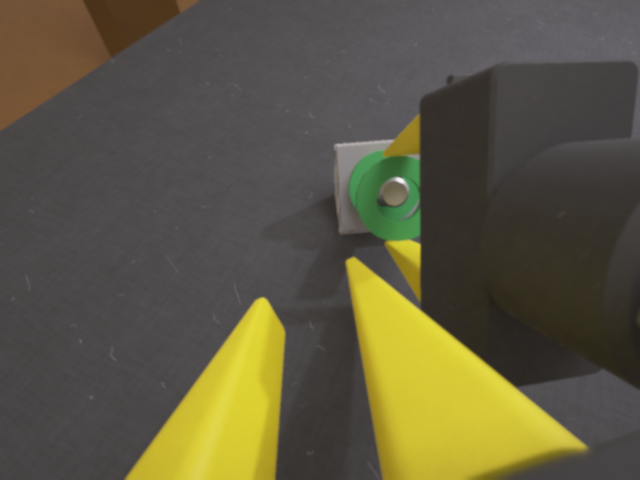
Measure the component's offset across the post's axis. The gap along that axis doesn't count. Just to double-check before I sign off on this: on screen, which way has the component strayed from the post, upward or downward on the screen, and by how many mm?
Downward, 3.2 mm

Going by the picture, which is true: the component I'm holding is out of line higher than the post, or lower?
lower

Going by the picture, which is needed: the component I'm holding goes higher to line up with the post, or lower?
higher
